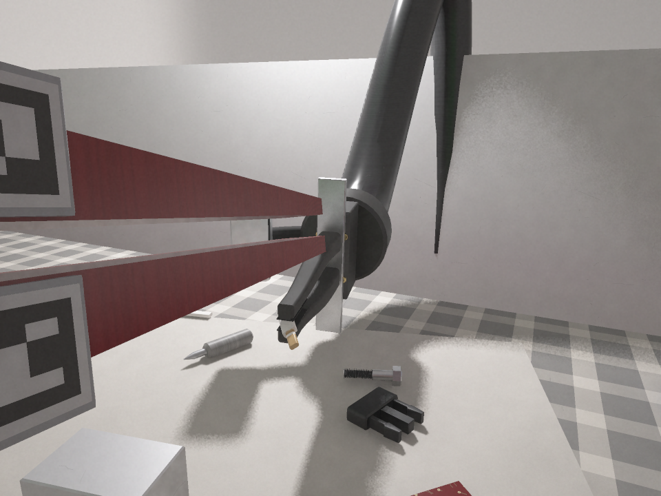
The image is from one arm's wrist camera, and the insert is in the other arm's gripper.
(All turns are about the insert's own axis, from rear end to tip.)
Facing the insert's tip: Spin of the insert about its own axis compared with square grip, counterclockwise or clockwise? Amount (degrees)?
29.9° counterclockwise
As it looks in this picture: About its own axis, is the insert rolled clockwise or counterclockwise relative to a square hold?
Counterclockwise
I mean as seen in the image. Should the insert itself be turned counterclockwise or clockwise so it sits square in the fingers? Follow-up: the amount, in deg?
29.9° clockwise
